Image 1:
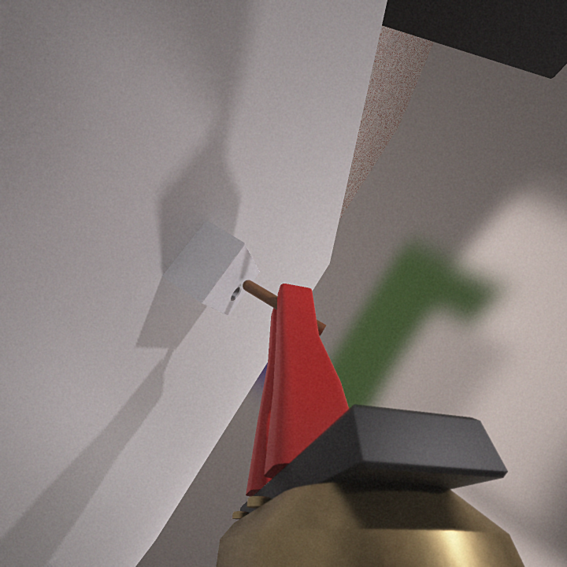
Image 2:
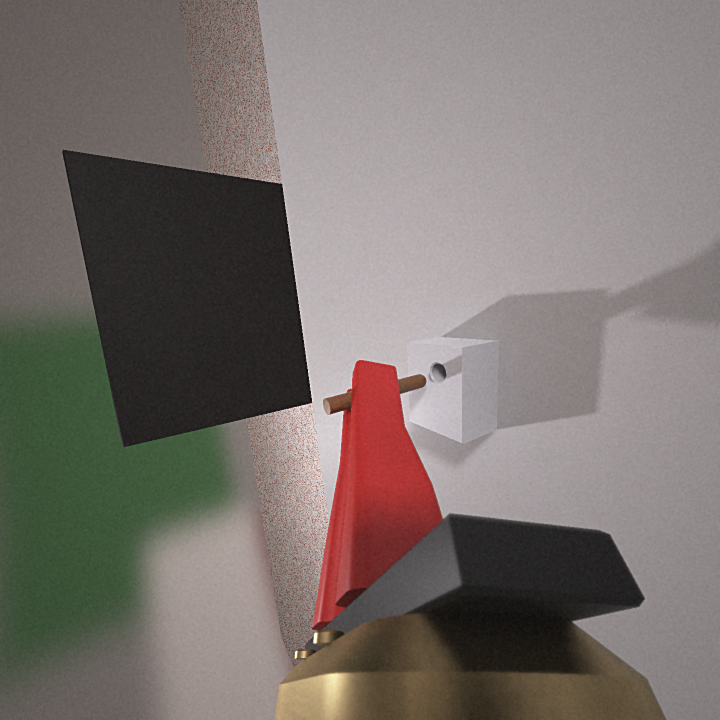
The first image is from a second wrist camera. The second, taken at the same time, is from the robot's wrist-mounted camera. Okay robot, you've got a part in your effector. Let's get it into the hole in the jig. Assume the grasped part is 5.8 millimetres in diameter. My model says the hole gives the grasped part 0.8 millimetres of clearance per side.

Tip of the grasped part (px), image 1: (243, 282)
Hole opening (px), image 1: (236, 293)
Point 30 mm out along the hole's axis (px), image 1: (285, 325)
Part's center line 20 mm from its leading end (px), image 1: (277, 303)
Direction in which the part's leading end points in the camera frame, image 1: [-0.84, -0.49, 0.23]
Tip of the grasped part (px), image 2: (424, 379)
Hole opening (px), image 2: (437, 372)
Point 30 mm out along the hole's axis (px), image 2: (376, 387)
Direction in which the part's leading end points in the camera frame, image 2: [0.85, -0.18, 0.49]
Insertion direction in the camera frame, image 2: [0.84, -0.15, 0.51]
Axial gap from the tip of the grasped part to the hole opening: 1 mm
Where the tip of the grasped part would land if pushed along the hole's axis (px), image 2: (426, 379)
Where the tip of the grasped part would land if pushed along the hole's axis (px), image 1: (241, 281)
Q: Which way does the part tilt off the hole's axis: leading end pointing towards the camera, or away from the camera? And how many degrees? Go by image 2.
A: 1.9 deg towards
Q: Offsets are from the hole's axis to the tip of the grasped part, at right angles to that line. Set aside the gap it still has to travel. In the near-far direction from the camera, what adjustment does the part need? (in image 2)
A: Move it nearer the camera.
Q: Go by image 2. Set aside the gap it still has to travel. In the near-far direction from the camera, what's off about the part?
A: It's too far from the camera.
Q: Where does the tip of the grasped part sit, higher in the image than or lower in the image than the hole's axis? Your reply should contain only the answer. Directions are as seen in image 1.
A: Higher
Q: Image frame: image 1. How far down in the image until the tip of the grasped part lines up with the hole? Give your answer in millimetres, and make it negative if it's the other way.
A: 7
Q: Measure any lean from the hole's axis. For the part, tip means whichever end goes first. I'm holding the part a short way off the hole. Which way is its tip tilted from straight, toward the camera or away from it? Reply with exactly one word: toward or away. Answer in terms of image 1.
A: away
